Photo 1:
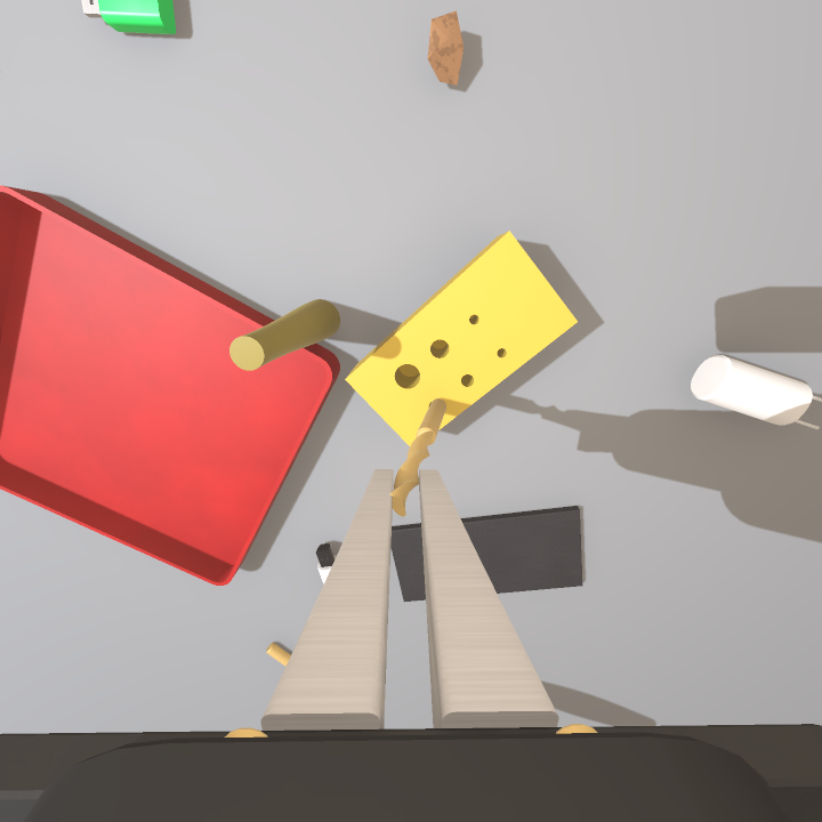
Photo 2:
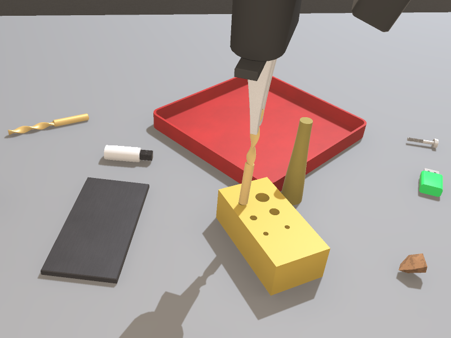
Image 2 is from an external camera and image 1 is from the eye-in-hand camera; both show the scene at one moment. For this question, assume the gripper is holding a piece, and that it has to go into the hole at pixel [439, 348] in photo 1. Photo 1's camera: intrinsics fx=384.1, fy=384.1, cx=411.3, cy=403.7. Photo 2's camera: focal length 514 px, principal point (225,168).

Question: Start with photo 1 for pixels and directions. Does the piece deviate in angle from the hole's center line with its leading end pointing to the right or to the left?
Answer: Right

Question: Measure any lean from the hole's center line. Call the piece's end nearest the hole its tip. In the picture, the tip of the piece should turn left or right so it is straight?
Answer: left

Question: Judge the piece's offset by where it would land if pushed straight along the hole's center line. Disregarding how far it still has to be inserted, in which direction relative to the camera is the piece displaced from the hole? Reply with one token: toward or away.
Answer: away

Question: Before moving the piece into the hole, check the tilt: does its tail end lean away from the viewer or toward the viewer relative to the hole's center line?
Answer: Toward

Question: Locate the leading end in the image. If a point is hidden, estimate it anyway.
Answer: (438,405)

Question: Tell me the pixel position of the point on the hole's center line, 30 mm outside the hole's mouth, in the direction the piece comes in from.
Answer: (440,365)

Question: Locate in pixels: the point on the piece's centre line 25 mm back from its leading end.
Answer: (430,425)

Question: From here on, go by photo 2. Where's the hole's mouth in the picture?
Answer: (274,211)

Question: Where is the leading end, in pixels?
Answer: (243,203)

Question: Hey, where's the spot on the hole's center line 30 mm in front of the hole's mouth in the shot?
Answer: (279,182)

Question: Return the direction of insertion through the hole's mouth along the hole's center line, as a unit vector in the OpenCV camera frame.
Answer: [-0.07, 0.80, 0.59]

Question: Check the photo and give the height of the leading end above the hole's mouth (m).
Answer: 0.002 m

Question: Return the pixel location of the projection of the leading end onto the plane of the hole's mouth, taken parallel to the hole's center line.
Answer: (242,204)

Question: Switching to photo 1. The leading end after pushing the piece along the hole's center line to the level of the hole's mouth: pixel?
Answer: (438,404)
